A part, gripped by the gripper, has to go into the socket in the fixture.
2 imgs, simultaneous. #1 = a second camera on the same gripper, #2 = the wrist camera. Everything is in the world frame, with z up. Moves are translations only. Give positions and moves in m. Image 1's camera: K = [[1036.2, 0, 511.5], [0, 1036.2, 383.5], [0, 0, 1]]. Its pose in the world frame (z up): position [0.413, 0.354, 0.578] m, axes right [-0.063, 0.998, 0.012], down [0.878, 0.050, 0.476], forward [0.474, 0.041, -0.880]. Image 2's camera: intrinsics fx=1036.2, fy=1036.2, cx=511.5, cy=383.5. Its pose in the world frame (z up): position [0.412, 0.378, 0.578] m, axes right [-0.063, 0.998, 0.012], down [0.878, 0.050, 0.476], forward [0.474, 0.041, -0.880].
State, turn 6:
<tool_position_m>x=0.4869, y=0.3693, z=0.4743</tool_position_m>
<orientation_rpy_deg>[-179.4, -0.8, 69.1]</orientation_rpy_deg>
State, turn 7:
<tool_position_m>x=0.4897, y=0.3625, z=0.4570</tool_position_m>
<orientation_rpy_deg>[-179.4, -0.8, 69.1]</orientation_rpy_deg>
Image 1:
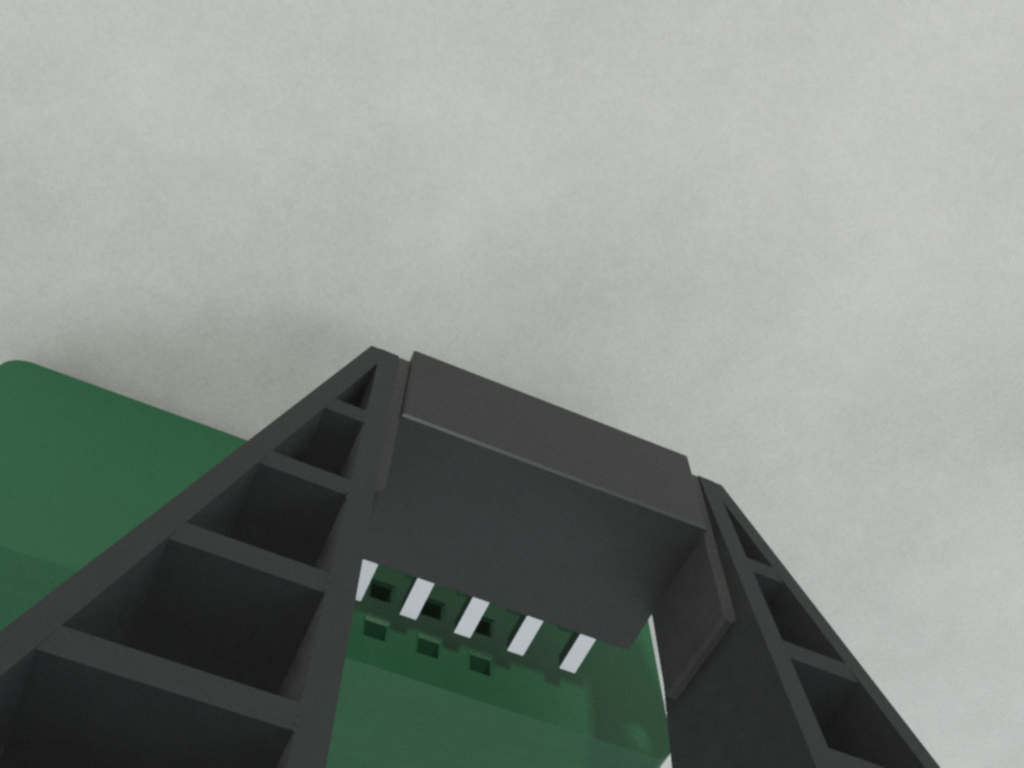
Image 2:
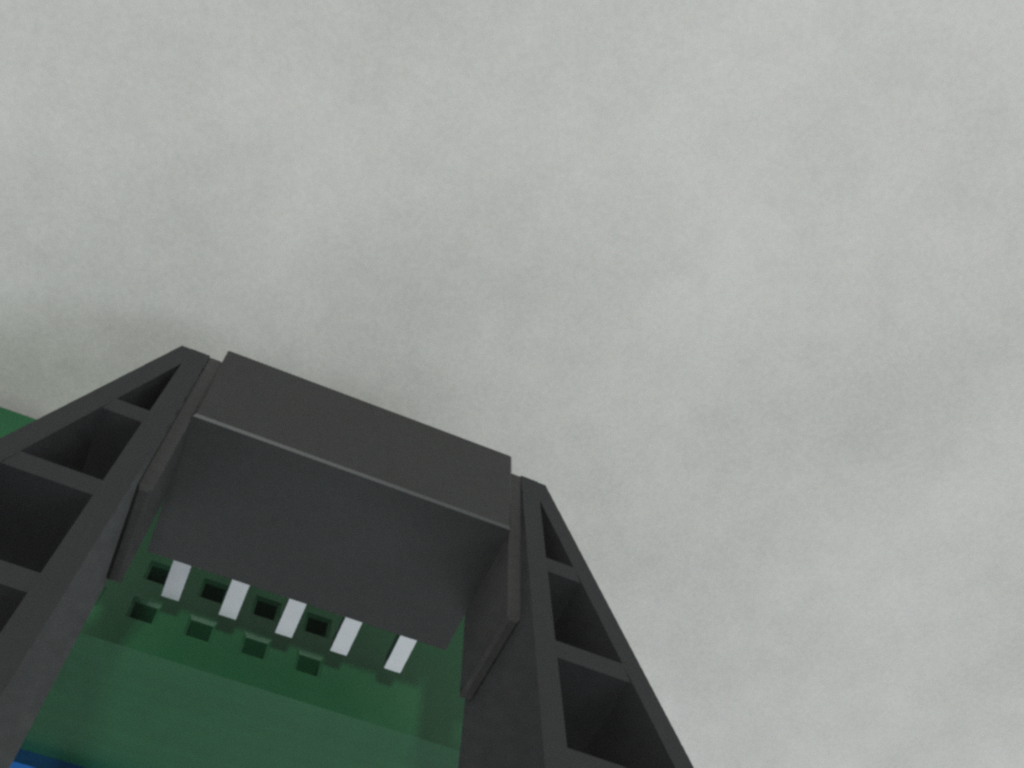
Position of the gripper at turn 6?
x=0.4869, y=0.3693, z=0.4743
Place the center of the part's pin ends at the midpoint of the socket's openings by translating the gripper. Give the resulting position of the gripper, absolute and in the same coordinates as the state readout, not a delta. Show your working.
Now at x=0.4897, y=0.3625, z=0.4570
Move by x=0.0014, y=-0.0120, z=-0.0011
x: 0.4897 + 0.0014 = 0.4911
y: 0.3625 - 0.0120 = 0.3505
z: 0.4570 - 0.0011 = 0.4559
Final answer: x=0.4911, y=0.3505, z=0.4559
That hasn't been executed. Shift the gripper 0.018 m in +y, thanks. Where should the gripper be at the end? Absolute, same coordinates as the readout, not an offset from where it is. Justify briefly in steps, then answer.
Now at x=0.4897, y=0.3625, z=0.4570
Move by x=0.0000, y=0.0180, z=0.0000
x: 0.4897 + 0.0000 = 0.4897
y: 0.3625 + 0.0180 = 0.3805
z: 0.4570 + 0.0000 = 0.4570
Final answer: x=0.4897, y=0.3805, z=0.4570
